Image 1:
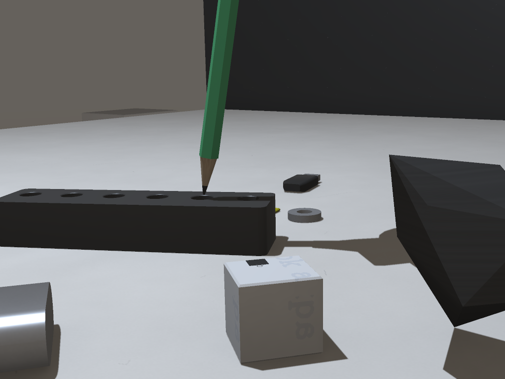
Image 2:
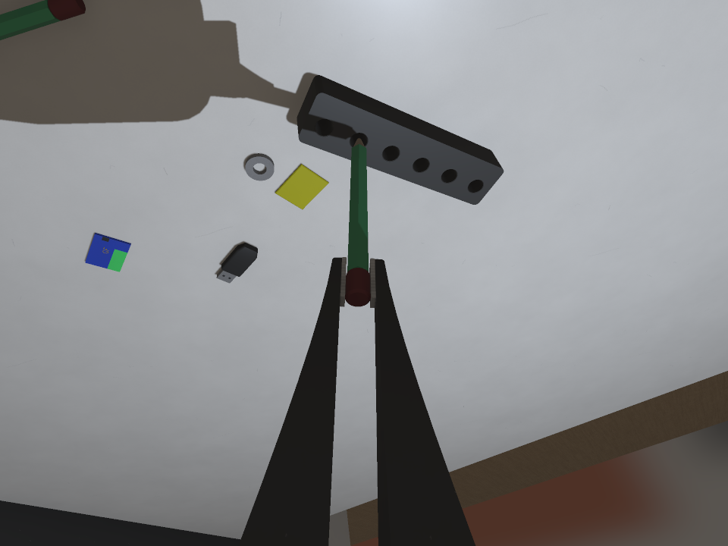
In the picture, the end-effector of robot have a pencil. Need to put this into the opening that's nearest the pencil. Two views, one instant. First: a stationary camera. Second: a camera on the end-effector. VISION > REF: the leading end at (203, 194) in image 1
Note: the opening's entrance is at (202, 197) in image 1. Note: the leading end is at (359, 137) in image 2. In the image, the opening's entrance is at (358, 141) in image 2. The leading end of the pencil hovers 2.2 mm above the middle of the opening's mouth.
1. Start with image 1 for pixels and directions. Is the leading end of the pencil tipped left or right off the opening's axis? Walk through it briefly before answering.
Leading end at (203, 194)
50 mm back along its center line: (216, 91)
If it were straight, that would be at (199, 89)
The difference has a component of 16.9 px right
At about 2.15 px/mm, that's 16.9 / 2.15 = 7.9 mm
Its rear end leans asin(7.9 / 50) = 9° that way, so its leading end points left
Final answer: Left
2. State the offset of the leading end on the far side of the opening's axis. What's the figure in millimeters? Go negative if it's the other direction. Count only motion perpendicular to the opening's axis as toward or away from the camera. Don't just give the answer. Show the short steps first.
Image 1: leading end at (203, 194), opening at (202, 197)
Image 2: leading end at (359, 137), opening at (358, 141)
Let g be the gap along the axis, d the offset away from image 1's camera, and s the offset to the right in image 1
s ≈ 0.9 mm
In image 1 it looks 1.3 mm out along the axis: 0.98 g + 0.21 d = 1.3
In image 2 it looks -2.2 mm out along the axis: 0.53 g + 0.77 d - 0.35 s = -2.2
Solving: g = 2.2 mm, d = -3.9 mm
Final answer: -3.9
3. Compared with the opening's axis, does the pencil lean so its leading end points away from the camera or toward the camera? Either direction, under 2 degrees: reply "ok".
Away
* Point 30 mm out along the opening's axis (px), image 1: (199, 136)
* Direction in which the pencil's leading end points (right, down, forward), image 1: [-0.14, 0.96, 0.24]
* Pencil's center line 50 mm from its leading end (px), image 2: (358, 180)
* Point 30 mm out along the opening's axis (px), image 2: (366, 169)
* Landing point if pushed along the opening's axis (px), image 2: (358, 135)
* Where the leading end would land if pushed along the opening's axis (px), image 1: (204, 198)
